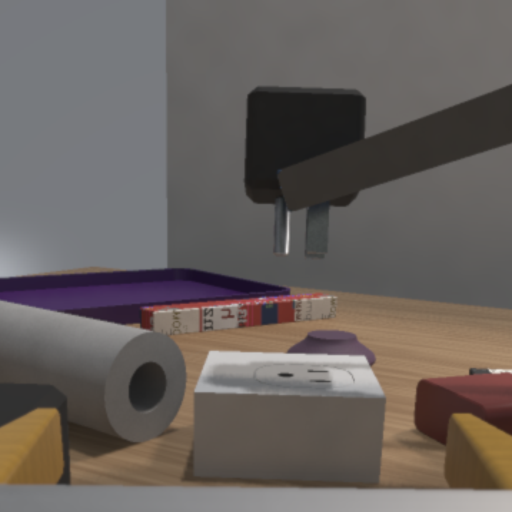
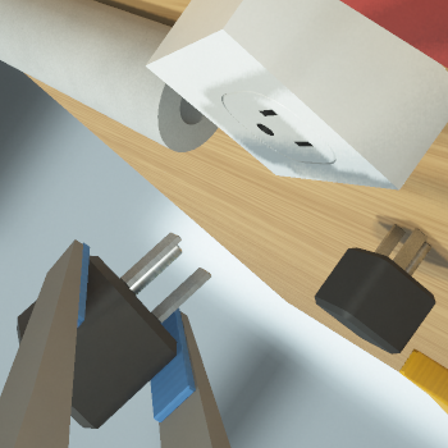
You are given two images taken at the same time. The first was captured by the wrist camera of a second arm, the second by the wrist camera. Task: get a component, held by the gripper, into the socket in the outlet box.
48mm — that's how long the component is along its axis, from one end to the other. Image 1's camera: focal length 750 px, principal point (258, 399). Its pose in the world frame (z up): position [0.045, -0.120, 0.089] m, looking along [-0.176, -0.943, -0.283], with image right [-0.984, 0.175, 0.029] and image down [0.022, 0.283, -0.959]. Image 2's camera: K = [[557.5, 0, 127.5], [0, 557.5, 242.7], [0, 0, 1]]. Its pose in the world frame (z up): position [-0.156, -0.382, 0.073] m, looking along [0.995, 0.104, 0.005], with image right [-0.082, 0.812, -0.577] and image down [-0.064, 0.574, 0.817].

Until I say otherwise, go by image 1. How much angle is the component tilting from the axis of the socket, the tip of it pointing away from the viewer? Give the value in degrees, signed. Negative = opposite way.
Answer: -13.2

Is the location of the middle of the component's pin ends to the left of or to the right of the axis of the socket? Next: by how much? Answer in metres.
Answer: 0.0031 m left

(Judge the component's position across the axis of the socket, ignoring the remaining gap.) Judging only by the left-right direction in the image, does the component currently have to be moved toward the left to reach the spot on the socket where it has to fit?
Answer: No

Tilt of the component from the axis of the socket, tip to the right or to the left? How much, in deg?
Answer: 0.3 degrees right
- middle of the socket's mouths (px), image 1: (303, 375)
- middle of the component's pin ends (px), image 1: (299, 255)
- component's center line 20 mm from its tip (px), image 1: (301, 191)
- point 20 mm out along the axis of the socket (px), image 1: (306, 315)
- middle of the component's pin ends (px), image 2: (184, 249)
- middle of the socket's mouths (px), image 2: (276, 129)
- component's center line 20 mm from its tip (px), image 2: (129, 301)
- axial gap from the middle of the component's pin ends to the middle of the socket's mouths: 0.0389 m
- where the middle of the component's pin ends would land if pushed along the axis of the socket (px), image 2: (270, 129)
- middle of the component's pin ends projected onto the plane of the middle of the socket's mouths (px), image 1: (294, 375)

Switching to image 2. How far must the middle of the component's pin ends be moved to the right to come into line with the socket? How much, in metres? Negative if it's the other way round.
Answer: +0.0012

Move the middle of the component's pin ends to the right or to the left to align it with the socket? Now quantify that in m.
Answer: 0.0012 m right
